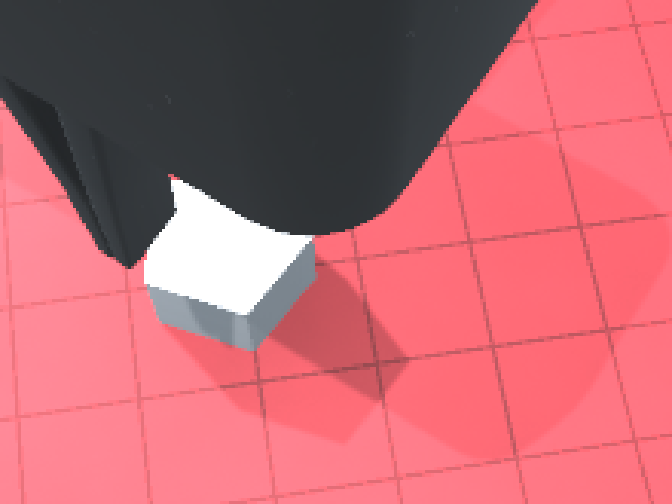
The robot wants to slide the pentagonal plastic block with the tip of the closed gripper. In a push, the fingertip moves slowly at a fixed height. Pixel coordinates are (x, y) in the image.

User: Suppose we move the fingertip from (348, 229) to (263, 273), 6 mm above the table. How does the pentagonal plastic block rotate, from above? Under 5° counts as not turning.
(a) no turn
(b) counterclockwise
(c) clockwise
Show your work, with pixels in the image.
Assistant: In the image, it goes mostly left.
The center of mass is at (226, 256). Projected to the push's height, it's at (229, 268).
The push's line passes below the center of mass.
Pushing left, below the center of mass, turns it clockwise.
Answer: c
